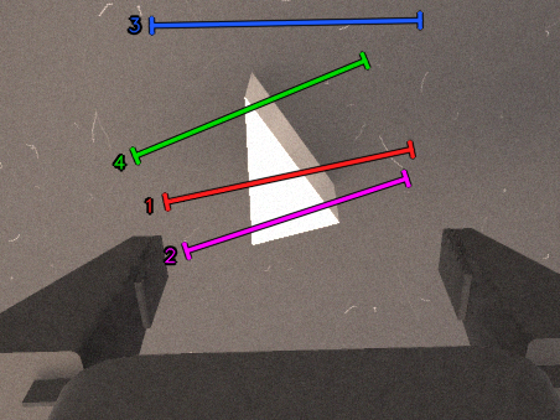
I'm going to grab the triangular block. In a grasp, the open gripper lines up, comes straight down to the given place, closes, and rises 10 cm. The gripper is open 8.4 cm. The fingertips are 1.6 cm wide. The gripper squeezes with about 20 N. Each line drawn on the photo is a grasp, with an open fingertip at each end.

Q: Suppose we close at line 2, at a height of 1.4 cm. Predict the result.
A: It's held firmly, and lifts cleanly.
